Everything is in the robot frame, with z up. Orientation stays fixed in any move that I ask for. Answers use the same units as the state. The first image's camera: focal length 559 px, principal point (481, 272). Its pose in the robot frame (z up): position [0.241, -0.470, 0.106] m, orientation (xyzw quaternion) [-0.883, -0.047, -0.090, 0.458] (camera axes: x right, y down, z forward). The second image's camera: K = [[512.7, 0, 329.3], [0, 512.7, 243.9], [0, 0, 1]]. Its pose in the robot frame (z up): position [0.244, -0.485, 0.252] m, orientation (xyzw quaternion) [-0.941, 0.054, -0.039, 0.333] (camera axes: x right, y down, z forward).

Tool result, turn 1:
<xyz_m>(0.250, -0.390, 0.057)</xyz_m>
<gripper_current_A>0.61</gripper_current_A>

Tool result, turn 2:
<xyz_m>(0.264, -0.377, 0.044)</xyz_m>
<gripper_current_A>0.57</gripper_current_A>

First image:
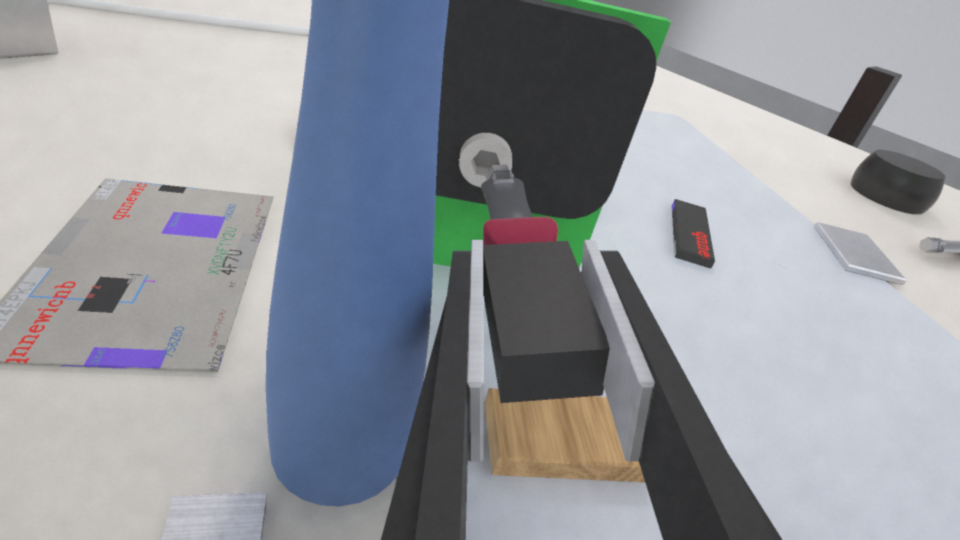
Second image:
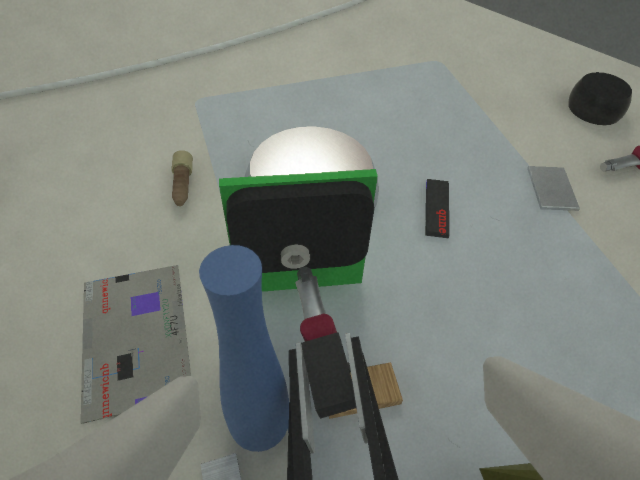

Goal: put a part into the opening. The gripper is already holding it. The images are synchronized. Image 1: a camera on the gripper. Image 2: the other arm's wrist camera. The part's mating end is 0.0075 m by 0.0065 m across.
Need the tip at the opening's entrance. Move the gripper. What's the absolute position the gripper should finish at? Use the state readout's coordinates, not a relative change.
(0.261, -0.369, 0.043)
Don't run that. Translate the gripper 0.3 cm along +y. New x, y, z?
(0.264, -0.374, 0.044)
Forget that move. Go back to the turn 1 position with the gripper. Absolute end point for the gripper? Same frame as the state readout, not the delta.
(0.250, -0.390, 0.057)
